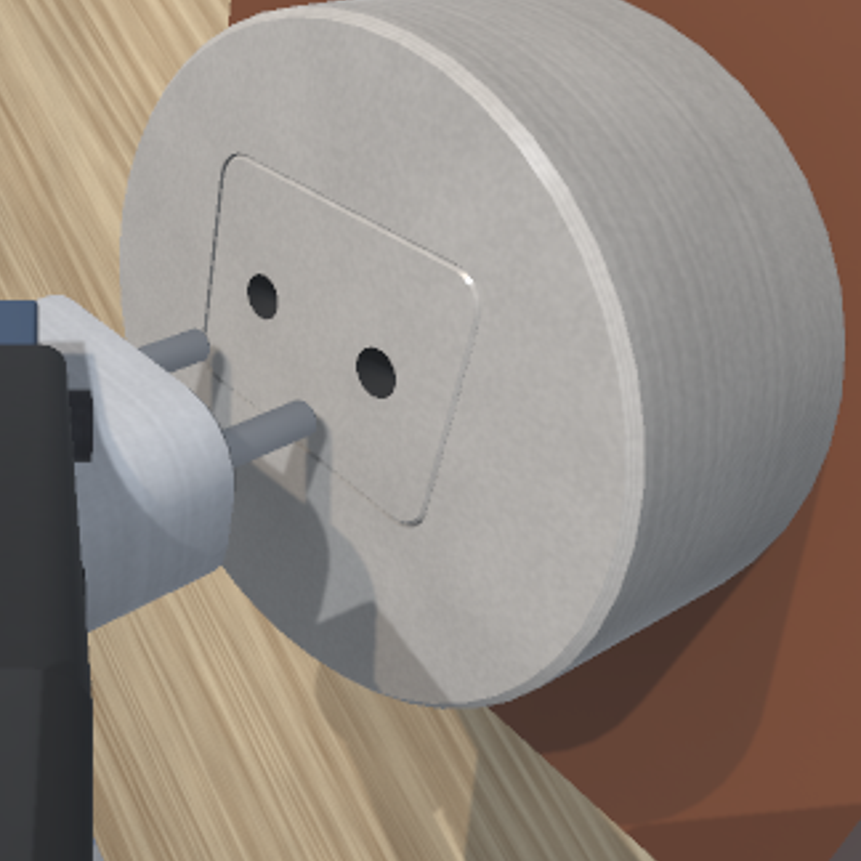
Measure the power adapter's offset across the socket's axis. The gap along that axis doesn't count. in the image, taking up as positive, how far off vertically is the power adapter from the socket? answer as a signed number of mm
-3 mm
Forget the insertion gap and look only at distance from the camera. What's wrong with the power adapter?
Too far from the camera.
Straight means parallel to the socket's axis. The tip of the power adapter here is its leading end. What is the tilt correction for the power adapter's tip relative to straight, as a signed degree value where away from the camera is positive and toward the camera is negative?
-2°
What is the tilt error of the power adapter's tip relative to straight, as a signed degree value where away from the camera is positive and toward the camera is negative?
+2°
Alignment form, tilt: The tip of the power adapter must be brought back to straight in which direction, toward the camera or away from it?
The tip must be brought back 2° toward the camera.
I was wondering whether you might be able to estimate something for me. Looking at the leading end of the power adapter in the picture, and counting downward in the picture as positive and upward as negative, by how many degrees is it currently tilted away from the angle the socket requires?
-2°
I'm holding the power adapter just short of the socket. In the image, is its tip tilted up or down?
Up
